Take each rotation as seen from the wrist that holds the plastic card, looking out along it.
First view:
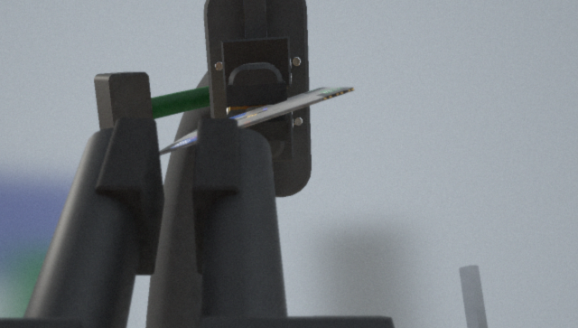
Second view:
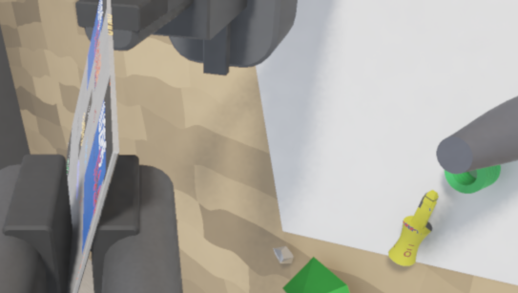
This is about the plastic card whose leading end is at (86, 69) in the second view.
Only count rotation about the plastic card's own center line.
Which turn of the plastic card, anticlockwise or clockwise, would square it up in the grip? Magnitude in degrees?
15 deg anticlockwise
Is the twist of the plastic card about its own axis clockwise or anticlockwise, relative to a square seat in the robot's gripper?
Clockwise
